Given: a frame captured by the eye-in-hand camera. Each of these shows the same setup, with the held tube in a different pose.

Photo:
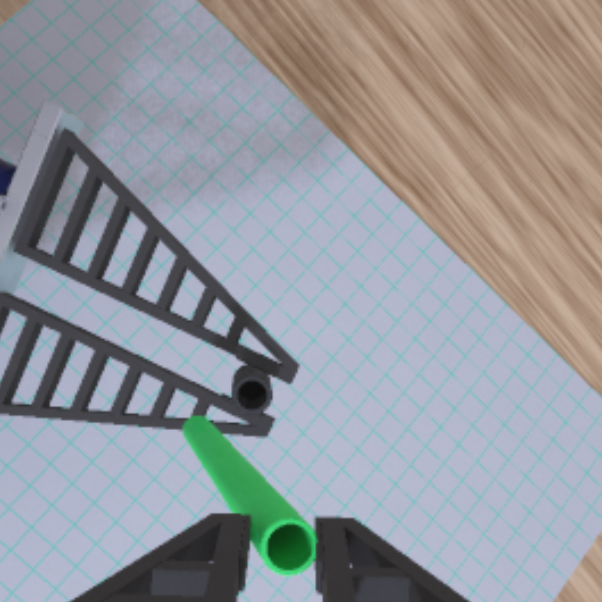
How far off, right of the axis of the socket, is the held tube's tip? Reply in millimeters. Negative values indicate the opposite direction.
-14
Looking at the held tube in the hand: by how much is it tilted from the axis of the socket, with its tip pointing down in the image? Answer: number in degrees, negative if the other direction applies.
5
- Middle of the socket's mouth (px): (252, 395)
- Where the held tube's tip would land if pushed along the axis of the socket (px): (198, 423)
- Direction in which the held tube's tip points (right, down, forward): [-0.19, -0.09, 0.98]

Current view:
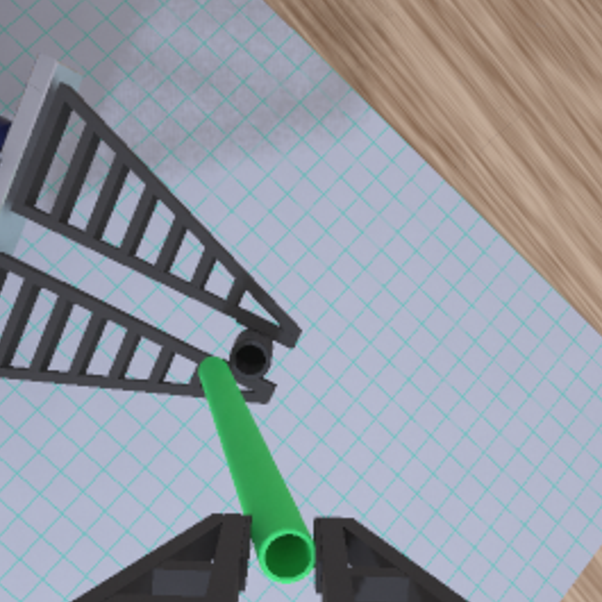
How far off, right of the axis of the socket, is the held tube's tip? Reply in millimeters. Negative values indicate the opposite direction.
-9
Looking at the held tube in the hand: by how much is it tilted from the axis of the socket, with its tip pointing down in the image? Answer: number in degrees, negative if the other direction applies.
-1
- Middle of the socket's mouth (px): (250, 360)
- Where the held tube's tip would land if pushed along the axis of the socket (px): (213, 370)
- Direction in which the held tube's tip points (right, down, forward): [-0.15, -0.22, 0.96]

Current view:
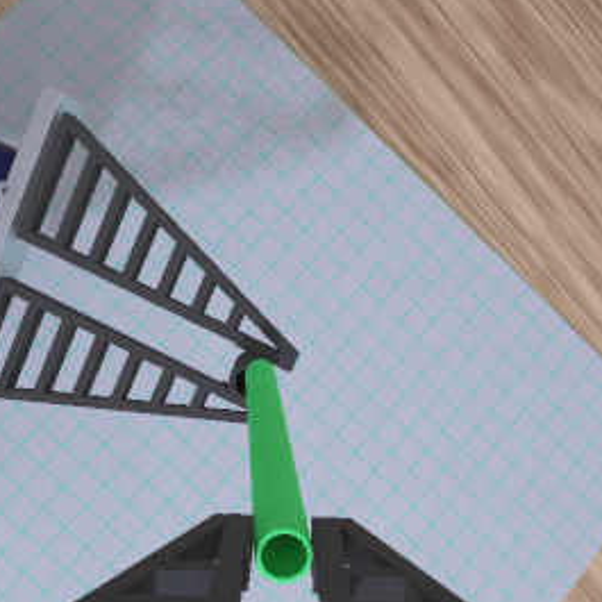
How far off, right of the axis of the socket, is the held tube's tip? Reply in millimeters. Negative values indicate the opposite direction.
3
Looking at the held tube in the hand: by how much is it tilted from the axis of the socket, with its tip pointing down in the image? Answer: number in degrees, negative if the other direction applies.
0
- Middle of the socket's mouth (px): (249, 383)
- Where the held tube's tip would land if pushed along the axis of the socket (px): (261, 370)
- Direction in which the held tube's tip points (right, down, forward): [-0.06, -0.21, 0.98]

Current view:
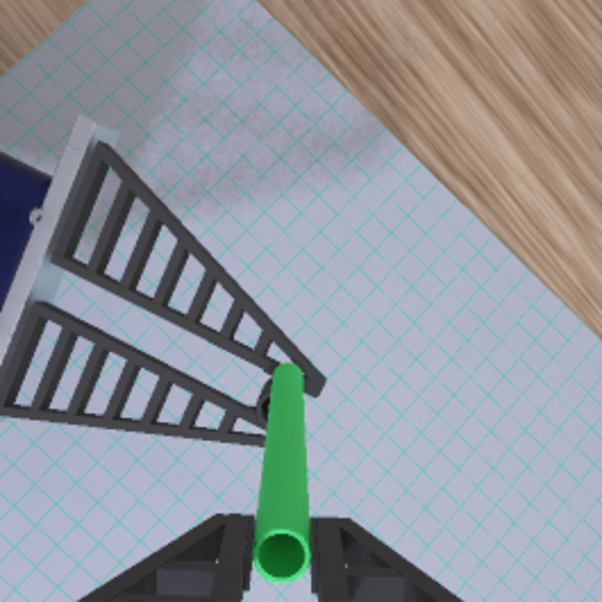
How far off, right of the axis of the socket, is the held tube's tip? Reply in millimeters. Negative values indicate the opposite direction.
4
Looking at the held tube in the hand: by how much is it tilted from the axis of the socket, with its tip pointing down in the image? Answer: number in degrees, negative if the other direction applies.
0
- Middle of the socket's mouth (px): (275, 410)
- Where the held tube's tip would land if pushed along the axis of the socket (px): (289, 372)
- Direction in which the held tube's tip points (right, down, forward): [0.00, -0.21, 0.98]
